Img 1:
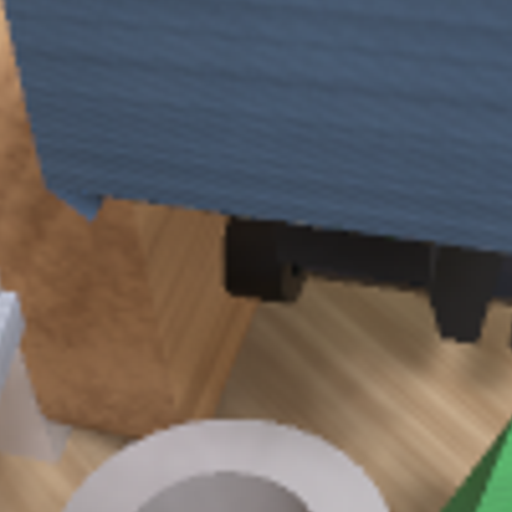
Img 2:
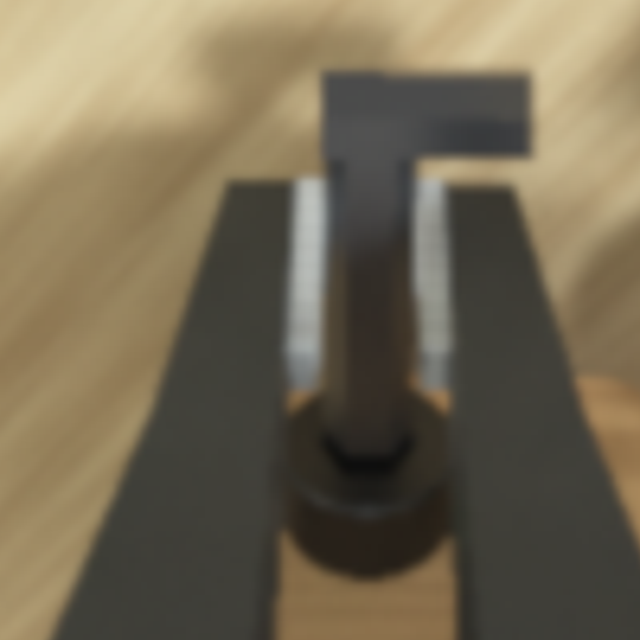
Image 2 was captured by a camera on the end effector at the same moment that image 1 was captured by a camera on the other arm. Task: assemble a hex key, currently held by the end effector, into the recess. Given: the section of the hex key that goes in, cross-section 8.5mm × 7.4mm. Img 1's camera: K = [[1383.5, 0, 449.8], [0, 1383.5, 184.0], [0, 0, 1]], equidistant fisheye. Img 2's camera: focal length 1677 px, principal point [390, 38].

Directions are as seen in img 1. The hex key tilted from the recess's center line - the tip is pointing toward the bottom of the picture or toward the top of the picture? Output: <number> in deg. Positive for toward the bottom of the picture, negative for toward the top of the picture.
-0.2
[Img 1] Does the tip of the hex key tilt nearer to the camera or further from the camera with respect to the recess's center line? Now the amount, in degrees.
Further, 0.1 degrees
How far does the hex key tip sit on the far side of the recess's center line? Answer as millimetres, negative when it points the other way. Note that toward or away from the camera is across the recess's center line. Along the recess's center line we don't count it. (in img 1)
0
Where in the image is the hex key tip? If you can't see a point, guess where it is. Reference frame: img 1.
[309, 252]
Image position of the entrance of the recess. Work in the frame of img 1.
[299, 251]
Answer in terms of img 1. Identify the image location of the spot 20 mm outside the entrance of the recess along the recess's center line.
[421, 268]
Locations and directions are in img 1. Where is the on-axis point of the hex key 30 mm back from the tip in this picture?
[494, 277]
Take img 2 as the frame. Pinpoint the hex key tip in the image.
[368, 429]
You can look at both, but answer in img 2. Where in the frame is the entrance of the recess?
[368, 440]
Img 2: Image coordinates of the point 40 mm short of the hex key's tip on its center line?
[371, 100]
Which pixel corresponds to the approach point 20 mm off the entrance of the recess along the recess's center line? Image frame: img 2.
[369, 290]
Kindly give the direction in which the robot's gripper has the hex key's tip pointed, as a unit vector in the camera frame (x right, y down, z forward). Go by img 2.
[-0.01, 0.83, 0.56]
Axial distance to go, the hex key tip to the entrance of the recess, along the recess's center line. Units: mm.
2 mm
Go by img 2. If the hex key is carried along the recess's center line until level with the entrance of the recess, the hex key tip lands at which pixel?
[368, 441]
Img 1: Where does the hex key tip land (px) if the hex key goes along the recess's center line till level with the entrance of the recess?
[299, 250]
